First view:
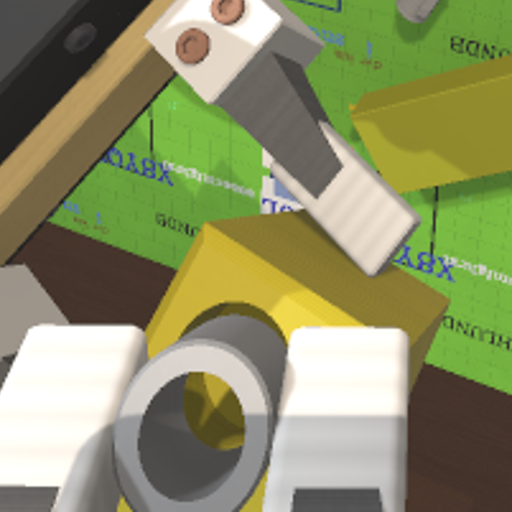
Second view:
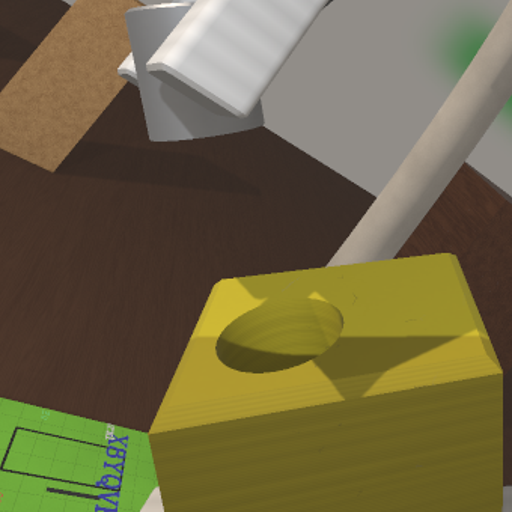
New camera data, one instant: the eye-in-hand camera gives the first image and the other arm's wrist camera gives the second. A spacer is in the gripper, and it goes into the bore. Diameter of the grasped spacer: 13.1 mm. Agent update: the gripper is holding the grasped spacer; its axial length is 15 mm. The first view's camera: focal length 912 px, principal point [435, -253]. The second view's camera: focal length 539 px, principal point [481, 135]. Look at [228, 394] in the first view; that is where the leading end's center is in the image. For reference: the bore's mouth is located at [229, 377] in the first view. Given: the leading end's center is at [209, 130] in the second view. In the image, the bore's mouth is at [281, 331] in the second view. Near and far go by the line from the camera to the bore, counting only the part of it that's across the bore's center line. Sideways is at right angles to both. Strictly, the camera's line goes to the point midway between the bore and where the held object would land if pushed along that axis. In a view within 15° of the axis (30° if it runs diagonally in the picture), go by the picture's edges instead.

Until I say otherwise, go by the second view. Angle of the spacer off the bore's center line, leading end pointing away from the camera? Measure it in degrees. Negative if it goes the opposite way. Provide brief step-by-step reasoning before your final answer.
Leading end at [209, 130]
10 mm back along its center line: [195, 50]
If it were straight, that would be at [197, 51]
The difference has a component of 1.1 px further from the camera
At about 0.88 px/mm, that's 1.1 / 0.88 = 1.2 mm
Its back end leans asin(1.2 / 10) = 7° that way, so its leading end points nearer to the camera
So: -7
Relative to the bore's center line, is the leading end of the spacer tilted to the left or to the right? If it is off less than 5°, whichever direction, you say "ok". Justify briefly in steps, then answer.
Leading end at [209, 130]
10 mm back along its center line: [195, 50]
If it were straight, that would be at [197, 51]
The difference has a component of 3.2 px to the left
At about 9.2 px/mm, that's 3.2 / 9.2 = 0.3 mm
Its back end leans asin(0.3 / 10) = 2° that way, so its leading end points to the right
So: ok
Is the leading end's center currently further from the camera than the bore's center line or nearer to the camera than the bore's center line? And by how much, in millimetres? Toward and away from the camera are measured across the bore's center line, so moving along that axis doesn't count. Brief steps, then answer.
The second view: leading end at [209, 130], bore at [281, 331]
The first view: leading end at [228, 394], bore at [229, 377]
Let g be the gap along the axis, d the offset away from the second view's camera, and s the offset to the right in the second view
s ≈ -5.2 mm
In the second view it looks 25.8 mm out along the axis: 0.84 g + 0.55 d + 0.02 s = 25.8
In the first view it looks 0.6 mm out along the axis: 0.34 g - 0.68 d + 0.65 s = 0.6
Solving: g = 26.1 mm, d = 7.2 mm
So: Further, 7.2 mm
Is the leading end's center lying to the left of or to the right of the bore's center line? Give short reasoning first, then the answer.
Leading end at [209, 130], bore at [281, 331]
Gap along the axis ≈ 26.2 mm
Pushed straight in, it lands at [236, 312]
Its miss has a component of 42.8 px to the left
Scale that way ≈ 8.17 px/mm
Offset = 42.8 / 8.17 = 5.2 mm
So: Left
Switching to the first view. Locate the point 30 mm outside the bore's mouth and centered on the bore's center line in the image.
[123, 442]
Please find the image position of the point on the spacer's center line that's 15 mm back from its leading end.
[192, 434]
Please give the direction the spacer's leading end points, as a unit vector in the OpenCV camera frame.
[-0.01, 0.43, 0.90]
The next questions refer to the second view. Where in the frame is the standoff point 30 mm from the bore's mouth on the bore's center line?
[254, 108]
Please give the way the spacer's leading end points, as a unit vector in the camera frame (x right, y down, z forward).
[0.09, 0.98, 0.17]
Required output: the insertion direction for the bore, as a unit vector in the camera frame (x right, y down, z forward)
[0.01, 0.96, 0.27]
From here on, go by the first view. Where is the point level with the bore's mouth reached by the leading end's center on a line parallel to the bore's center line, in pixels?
[298, 348]
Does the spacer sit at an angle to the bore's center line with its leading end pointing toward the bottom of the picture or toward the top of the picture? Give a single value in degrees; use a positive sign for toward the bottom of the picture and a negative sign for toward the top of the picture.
0
